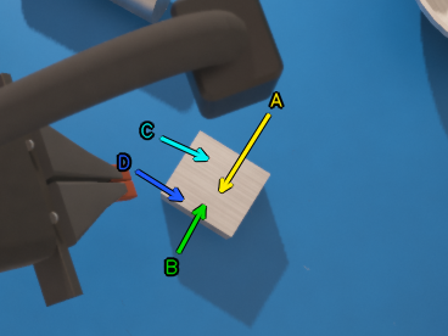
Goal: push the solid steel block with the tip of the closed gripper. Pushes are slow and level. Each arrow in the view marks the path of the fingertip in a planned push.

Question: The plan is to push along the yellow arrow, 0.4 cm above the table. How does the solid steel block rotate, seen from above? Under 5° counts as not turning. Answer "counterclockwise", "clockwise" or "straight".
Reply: clockwise
